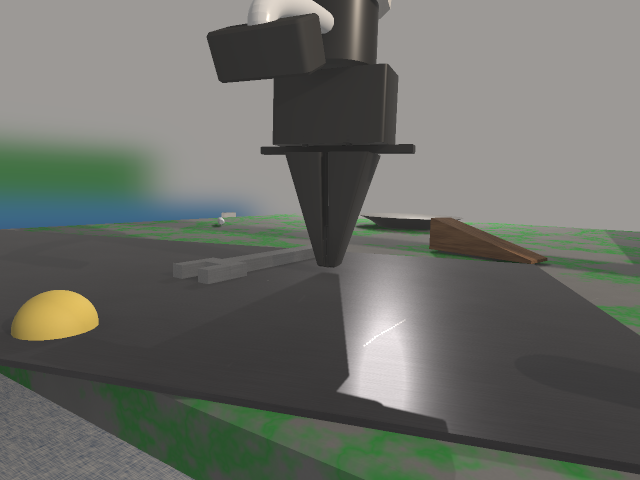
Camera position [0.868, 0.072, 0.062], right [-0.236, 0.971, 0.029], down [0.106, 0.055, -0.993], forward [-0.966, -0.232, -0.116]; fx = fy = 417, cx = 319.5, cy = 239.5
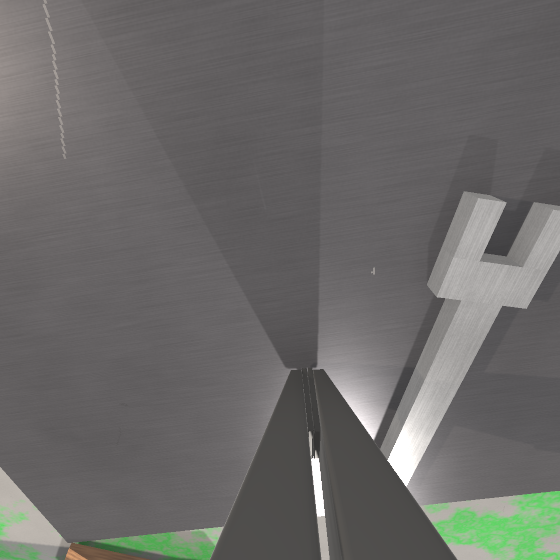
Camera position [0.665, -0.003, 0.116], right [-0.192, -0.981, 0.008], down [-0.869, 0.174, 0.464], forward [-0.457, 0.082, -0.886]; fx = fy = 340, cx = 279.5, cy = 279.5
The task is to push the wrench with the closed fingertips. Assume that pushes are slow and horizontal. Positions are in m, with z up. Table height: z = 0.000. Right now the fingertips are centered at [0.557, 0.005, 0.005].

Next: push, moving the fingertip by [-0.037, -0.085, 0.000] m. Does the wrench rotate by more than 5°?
Yes
